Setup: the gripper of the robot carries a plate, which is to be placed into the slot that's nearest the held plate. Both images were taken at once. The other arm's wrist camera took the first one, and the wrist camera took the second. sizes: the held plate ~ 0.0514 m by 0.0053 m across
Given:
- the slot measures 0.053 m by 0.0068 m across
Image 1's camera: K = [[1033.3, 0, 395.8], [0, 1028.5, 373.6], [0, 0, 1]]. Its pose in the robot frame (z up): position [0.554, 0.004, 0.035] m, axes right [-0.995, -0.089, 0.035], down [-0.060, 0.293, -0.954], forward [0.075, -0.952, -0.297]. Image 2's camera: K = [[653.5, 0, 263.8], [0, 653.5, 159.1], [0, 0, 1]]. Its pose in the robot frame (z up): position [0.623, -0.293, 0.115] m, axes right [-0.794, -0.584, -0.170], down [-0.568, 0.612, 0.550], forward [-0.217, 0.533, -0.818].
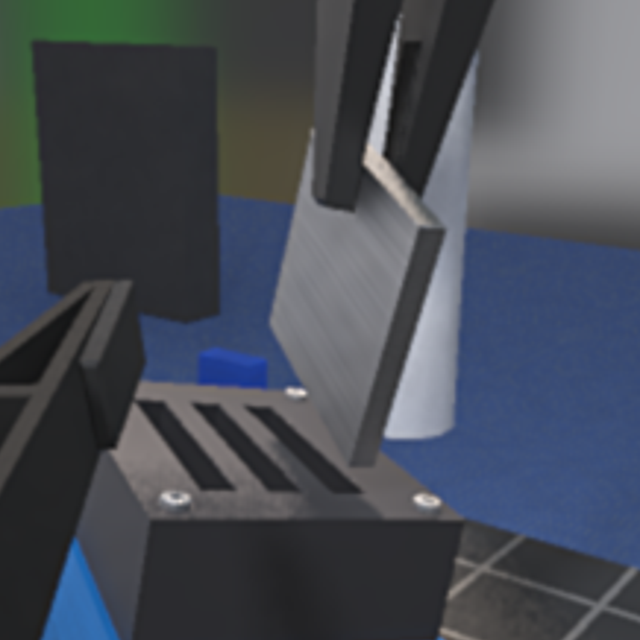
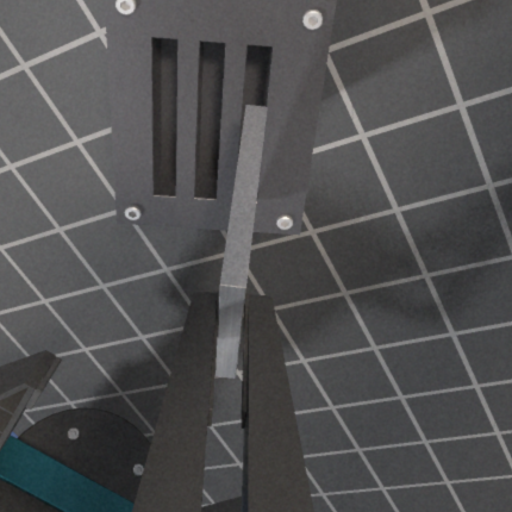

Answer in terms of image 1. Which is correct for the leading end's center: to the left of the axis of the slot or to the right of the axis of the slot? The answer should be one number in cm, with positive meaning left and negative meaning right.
-0.16

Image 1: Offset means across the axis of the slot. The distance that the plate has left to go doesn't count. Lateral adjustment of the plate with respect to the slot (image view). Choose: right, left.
Left

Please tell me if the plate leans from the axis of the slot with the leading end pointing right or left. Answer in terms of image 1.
Left

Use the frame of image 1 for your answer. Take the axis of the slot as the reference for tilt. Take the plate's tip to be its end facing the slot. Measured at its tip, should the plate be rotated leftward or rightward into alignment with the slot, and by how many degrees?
Rightward, 3°

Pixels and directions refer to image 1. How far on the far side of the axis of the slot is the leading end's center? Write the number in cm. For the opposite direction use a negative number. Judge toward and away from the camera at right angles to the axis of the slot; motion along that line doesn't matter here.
-0.38

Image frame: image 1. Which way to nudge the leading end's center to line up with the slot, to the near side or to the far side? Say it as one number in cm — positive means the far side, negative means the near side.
0.38

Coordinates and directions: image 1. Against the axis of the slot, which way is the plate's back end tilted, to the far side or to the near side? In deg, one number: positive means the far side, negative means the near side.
-17

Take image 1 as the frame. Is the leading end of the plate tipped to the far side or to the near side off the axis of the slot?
Far side

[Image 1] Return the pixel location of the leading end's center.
(317, 390)

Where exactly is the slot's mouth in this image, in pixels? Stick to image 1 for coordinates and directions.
(298, 444)

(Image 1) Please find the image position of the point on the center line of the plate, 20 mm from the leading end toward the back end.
(339, 304)

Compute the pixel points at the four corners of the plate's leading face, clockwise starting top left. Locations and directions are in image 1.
(269, 324), (291, 325), (373, 467), (347, 468)

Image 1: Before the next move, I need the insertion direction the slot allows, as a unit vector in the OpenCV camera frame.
[-0.19, 0.96, 0.22]

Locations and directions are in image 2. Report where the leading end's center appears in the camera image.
(250, 168)

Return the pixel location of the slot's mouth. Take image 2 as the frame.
(252, 130)

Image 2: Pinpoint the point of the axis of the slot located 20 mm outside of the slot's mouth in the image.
(251, 170)

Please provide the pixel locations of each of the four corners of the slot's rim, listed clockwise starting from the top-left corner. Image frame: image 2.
(247, 45), (272, 47), (256, 202), (235, 200)

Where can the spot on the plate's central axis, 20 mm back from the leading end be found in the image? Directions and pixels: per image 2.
(242, 229)

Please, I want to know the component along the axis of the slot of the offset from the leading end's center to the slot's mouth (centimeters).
1.33

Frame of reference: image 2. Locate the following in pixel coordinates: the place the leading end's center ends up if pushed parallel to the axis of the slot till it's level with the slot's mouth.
(251, 142)

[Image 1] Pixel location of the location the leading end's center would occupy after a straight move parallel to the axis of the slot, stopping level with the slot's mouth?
(305, 451)
